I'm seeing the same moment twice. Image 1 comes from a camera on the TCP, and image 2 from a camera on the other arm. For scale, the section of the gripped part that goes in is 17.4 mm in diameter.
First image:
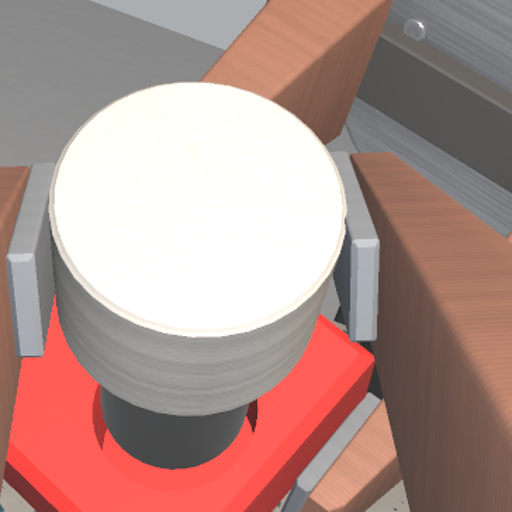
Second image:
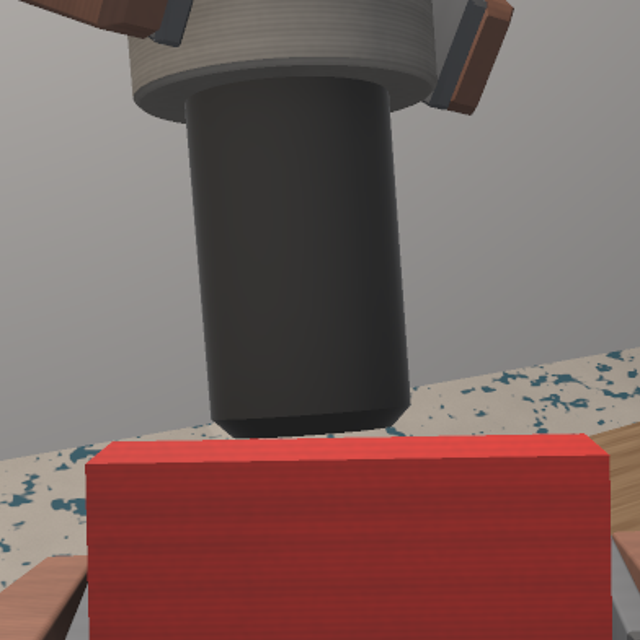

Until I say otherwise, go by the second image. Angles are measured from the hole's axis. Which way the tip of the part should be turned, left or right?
It should be turned to the left.

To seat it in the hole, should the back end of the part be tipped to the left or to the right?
right

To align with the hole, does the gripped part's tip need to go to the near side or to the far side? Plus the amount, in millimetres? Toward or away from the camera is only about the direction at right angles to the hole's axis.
far side, 0.3 mm

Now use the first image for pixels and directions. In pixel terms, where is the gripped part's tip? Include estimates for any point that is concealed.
(174, 402)

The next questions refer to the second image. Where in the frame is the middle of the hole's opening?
(309, 439)

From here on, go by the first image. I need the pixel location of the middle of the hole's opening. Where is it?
(175, 407)

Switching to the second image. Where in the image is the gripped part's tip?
(313, 431)

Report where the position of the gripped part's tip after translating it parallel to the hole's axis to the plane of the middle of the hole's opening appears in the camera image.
(313, 439)

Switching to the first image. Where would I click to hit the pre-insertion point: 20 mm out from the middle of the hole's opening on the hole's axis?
(169, 337)

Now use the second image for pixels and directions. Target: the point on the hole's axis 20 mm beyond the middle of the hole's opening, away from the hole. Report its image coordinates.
(304, 211)

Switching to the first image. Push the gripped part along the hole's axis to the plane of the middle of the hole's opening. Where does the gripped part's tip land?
(174, 404)

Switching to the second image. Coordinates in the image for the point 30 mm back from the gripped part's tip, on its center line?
(286, 83)

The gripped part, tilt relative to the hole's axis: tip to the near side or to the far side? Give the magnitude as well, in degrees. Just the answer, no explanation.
far side, 3°

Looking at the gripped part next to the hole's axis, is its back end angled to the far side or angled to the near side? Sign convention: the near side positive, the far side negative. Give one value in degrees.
3

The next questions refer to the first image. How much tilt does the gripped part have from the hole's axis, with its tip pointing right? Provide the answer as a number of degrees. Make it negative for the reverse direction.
-5

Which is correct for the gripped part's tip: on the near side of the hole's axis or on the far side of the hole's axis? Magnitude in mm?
far side, 0.4 mm
